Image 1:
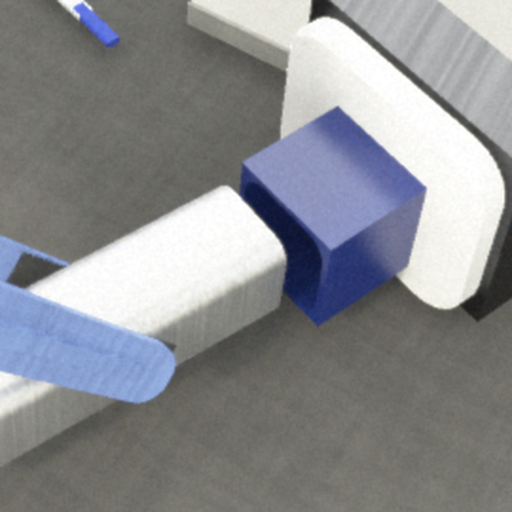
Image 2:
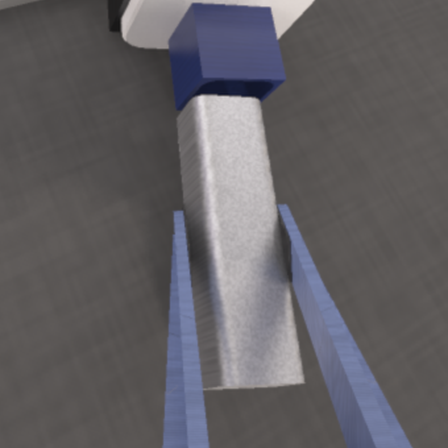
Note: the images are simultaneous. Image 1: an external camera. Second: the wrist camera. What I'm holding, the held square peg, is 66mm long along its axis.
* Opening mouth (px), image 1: (280, 245)
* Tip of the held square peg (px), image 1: (249, 247)
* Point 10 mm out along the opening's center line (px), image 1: (237, 272)
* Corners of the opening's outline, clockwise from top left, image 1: (246, 171), (325, 249), (313, 317), (239, 242)
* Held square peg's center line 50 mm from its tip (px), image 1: (11, 377)
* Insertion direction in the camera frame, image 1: [0.79, -0.46, 0.40]
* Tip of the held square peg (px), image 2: (217, 111)
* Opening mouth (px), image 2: (229, 95)
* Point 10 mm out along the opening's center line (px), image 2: (234, 129)
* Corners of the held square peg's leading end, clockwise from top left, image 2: (194, 94), (264, 98), (238, 125), (173, 122)
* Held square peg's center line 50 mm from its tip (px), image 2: (241, 308)
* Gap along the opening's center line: 4.2 mm
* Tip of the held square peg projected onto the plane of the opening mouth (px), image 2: (215, 96)
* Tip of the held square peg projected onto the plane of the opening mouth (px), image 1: (267, 236)
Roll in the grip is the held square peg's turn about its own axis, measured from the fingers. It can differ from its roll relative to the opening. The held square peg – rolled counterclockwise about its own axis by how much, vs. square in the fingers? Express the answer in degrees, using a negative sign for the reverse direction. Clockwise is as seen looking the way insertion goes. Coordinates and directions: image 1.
-16.9
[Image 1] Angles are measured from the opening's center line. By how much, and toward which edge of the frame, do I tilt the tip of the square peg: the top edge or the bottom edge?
3.0° toward the top edge
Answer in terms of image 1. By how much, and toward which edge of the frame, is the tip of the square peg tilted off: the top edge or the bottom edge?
3.0° toward the bottom edge
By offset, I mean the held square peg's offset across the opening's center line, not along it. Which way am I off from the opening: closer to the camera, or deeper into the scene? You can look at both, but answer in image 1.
Deeper into the scene.
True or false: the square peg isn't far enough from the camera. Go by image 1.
False
